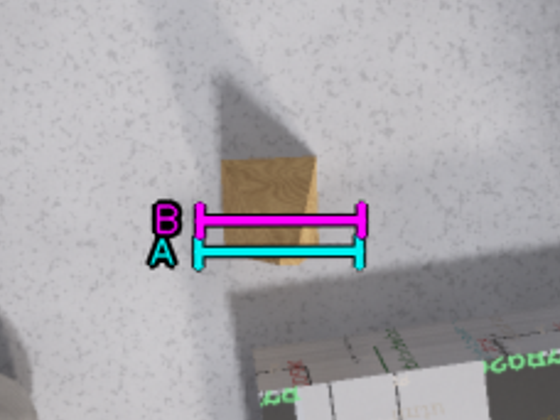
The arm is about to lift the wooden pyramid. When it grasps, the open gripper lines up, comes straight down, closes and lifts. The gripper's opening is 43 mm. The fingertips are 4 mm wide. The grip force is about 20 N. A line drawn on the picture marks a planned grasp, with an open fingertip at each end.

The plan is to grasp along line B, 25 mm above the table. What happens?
It's held firmly, and lifts cleanly.
